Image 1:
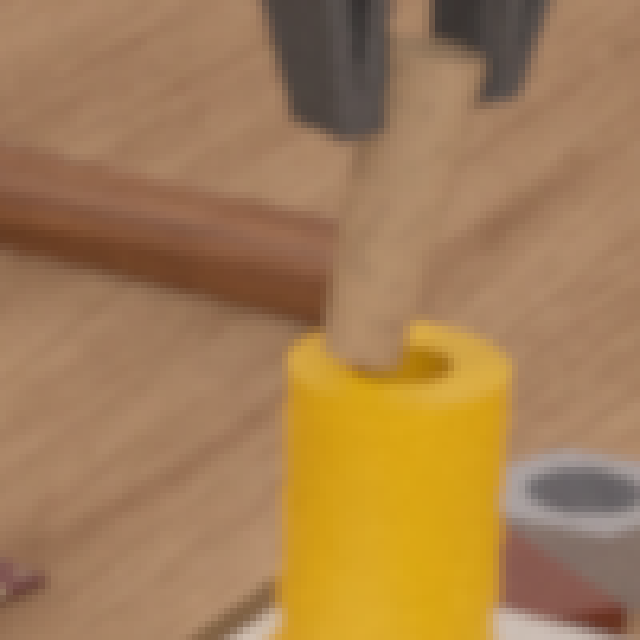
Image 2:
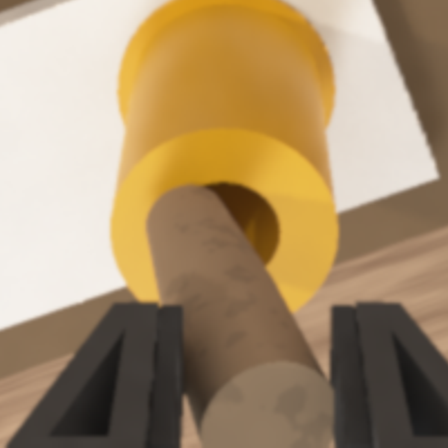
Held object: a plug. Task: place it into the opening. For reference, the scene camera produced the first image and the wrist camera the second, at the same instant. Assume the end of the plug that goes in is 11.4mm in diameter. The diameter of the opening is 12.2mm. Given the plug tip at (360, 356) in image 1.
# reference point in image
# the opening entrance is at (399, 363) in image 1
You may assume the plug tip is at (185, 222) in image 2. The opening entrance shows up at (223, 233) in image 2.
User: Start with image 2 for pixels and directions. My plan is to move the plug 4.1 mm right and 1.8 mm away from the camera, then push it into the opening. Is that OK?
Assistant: No. Tilt the plug's back end 14 degrees left, pivoting on its tip. Then make that move, and slide it straight in.
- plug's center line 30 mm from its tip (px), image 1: (421, 93)
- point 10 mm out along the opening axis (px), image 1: (403, 279)
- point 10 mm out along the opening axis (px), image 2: (223, 283)
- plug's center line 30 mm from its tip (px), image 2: (255, 390)
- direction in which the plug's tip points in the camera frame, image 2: [-0.24, -0.25, 0.94]
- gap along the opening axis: 1.2 mm
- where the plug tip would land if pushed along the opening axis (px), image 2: (185, 216)
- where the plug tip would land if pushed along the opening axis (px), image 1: (359, 366)
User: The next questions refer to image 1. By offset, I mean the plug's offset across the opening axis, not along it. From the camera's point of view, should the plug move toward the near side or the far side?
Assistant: Toward the far side.
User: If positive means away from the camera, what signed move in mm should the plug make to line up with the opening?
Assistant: +1.2 mm
